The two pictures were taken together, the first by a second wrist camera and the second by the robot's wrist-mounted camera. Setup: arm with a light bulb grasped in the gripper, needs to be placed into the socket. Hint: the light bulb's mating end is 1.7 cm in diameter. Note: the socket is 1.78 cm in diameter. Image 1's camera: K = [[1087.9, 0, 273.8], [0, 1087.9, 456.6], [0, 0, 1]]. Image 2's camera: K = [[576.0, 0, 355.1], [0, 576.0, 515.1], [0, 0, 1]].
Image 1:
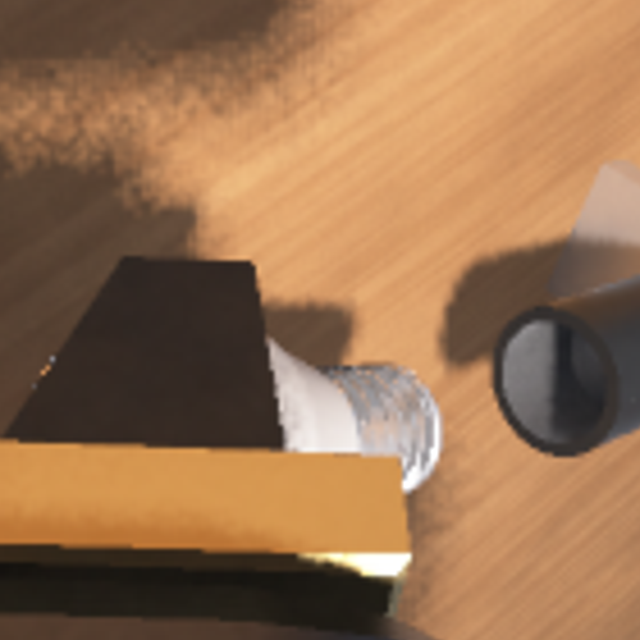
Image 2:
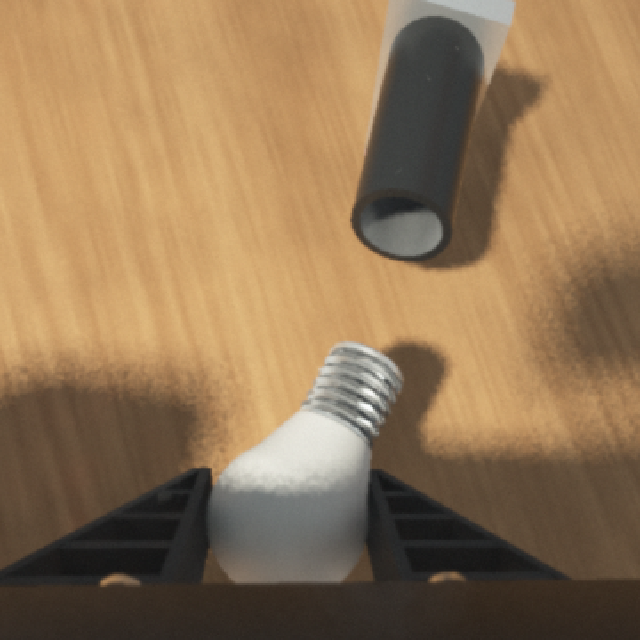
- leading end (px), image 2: (368, 365)

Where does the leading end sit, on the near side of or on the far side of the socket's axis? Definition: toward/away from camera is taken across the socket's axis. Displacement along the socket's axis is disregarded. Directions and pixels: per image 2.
far side

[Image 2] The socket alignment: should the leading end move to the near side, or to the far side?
near side
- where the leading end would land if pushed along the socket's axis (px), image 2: (396, 233)
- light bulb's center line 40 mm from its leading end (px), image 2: (279, 538)
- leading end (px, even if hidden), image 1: (389, 429)

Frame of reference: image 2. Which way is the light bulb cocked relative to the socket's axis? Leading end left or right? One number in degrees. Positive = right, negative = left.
14
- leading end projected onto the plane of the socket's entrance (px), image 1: (544, 372)
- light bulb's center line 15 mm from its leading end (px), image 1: (311, 439)
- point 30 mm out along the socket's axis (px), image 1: (406, 438)
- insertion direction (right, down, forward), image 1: [0.76, -0.27, 0.59]
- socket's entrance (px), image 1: (552, 383)
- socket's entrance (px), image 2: (400, 228)
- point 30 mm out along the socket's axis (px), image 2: (373, 355)
